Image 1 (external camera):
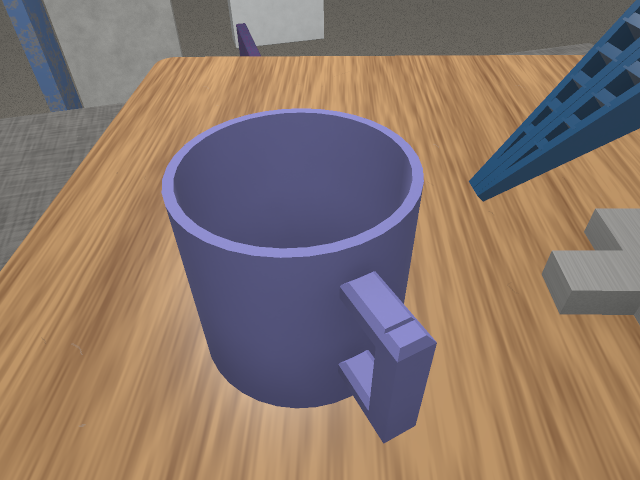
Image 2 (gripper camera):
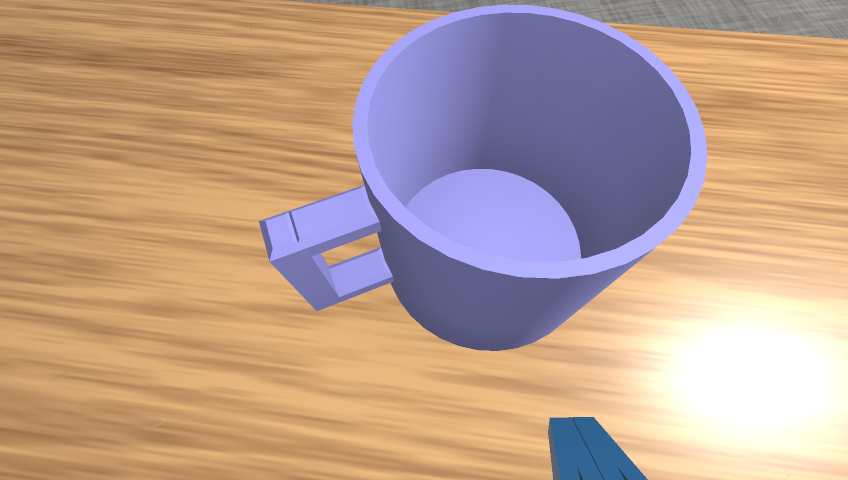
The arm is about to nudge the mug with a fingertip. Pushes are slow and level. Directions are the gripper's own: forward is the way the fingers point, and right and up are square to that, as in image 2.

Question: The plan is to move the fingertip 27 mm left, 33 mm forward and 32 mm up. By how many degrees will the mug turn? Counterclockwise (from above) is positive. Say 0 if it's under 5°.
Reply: -17
